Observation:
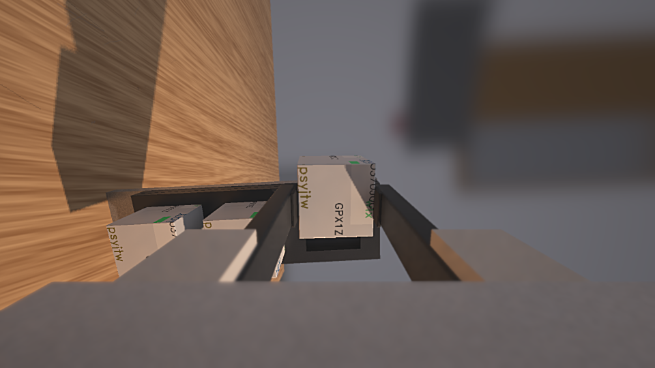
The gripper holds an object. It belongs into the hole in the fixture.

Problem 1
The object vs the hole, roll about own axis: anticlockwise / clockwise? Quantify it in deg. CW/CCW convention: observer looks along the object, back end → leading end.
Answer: 3° clockwise
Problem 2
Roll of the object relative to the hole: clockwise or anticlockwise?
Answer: Clockwise
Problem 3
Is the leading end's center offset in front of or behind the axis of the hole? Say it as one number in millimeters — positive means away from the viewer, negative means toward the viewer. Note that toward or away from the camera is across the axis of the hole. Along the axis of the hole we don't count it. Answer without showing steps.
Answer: -32.9
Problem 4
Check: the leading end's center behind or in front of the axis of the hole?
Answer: In front
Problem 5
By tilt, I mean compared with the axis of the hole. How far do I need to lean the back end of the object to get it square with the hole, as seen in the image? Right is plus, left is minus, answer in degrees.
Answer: -3°
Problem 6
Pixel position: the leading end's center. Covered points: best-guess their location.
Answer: [330, 185]
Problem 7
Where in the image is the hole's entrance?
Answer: [332, 224]
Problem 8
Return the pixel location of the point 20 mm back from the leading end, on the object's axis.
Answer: [332, 192]
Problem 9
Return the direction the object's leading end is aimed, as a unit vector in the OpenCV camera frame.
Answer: [-0.08, -0.21, 0.97]
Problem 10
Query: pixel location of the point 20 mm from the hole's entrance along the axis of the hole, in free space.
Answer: [333, 235]
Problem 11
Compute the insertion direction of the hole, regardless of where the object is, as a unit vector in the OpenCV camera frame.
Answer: [-0.02, -0.21, 0.98]
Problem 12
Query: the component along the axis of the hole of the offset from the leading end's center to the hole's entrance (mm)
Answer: 8.6
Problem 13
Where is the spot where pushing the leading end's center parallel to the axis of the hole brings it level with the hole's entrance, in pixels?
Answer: [329, 182]
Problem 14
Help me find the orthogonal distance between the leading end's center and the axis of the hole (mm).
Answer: 32.9
